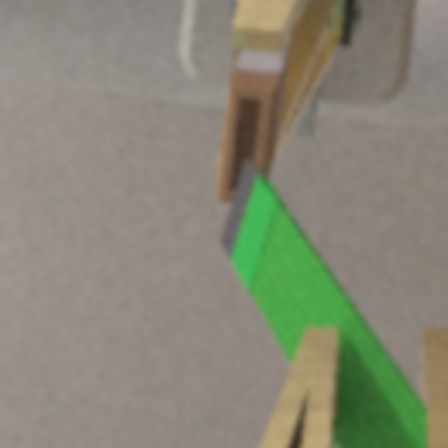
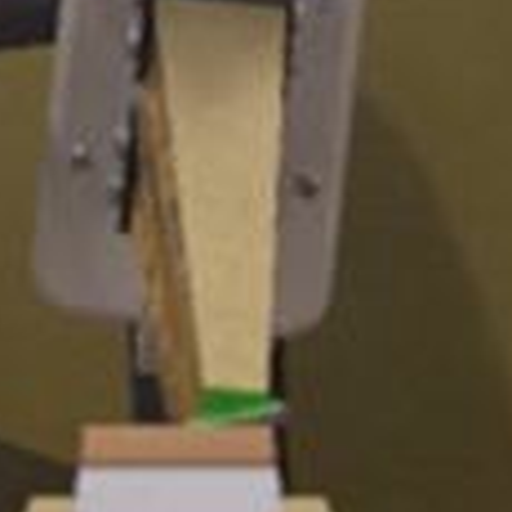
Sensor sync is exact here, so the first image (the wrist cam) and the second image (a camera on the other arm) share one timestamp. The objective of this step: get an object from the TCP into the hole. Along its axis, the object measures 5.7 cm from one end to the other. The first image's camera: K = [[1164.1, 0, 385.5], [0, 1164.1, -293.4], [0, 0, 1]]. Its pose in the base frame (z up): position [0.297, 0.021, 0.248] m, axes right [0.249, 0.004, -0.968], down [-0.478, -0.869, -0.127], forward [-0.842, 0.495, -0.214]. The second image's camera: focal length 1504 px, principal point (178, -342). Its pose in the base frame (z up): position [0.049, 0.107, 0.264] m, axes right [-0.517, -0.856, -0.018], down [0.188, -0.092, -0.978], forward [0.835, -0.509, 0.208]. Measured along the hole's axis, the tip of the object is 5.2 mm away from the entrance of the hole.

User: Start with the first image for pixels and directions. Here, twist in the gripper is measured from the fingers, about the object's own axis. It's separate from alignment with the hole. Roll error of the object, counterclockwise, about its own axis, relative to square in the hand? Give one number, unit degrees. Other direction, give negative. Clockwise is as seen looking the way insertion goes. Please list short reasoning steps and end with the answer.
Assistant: Across its tip, its midline runs from (224, 242) to (250, 159)
Square in the fingers, that would run from (237, 241) to (236, 160)
So it's rolled about 19° clockwise
Answer: -19
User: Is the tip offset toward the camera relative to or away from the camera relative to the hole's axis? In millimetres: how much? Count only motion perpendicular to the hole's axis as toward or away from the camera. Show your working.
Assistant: The first image: tip at (237, 200), hole at (245, 145)
The second image: tip at (229, 428), hole at (178, 461)
Let g be the gap along the axis, d the offset away from the first image's camera, and s the offset to the right in the first image
s ≈ 0.8 mm
In the first image it looks 5.7 mm out along the axis: 0.38 g + 0.92 d - 0.01 s = 5.7
In the second image it looks 2.3 mm out along the axis: 0.47 g + 0.15 d - 0.87 s = 2.3
Solving: g = 5.1 mm, d = 4.1 mm
Answer: away, 4.1 mm
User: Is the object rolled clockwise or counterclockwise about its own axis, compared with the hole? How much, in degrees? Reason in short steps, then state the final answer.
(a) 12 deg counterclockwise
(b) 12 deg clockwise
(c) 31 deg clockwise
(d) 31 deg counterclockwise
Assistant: Across its tip, its midline runs from (224, 242) to (250, 159)
Matched to the hole, that would run from (232, 242) to (242, 159)
So it's rolled about 12° clockwise
Answer: b
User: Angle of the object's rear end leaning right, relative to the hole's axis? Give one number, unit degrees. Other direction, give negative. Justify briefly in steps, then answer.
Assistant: Tip at (237, 200)
30 mm back along its center line: (342, 367)
If it were straight, that would be at (193, 356)
The difference has a component of 148.3 px right
At about 11.59 px/mm, that's 148.3 / 11.59 = 12.8 mm
Its rear end leans asin(12.8 / 30) = 25° that way, so its tip points left
Answer: 25
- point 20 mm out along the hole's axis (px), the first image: (222, 226)
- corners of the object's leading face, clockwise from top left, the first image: (246, 158), (254, 159), (228, 242), (219, 241)
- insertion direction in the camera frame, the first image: [0.00, -0.02, 1.00]
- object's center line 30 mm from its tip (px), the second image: (232, 417)
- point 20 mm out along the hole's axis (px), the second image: (178, 341)
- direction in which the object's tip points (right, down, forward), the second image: [-0.04, -0.43, -0.90]
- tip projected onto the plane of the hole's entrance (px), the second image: (232, 463)
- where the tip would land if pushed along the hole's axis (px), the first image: (242, 180)
